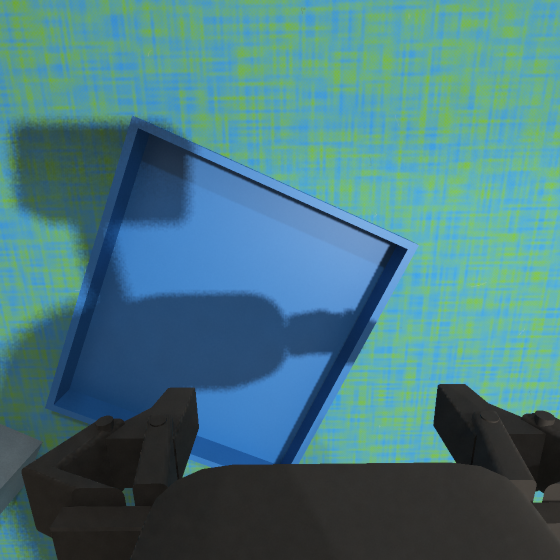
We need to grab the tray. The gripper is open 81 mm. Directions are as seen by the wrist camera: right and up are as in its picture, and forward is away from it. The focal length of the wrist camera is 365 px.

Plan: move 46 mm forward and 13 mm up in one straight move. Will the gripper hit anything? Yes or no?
No
